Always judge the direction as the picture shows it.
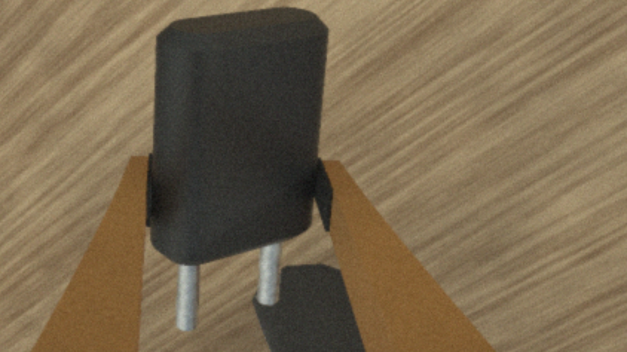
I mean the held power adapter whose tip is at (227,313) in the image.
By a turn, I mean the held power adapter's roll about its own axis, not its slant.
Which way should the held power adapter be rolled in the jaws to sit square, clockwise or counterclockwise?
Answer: Clockwise
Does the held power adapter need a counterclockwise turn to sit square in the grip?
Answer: No
